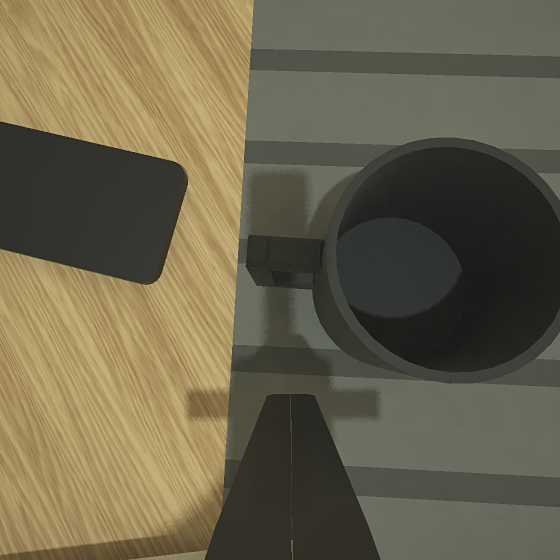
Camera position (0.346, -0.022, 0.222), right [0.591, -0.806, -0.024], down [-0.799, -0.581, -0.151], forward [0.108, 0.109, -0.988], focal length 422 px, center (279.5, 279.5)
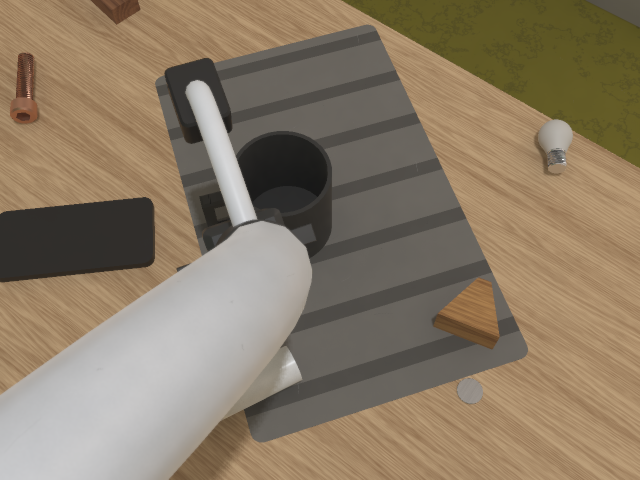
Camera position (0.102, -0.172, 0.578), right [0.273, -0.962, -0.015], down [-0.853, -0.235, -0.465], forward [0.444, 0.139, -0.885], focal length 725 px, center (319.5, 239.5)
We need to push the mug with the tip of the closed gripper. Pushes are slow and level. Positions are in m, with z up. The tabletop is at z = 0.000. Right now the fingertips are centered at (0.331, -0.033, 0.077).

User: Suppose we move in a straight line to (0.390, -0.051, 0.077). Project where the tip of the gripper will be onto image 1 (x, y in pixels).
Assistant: (433, 290)

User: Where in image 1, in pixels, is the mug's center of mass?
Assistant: (395, 277)

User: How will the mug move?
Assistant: It slides, and turns counterclockwise by about 25° (seen from above).
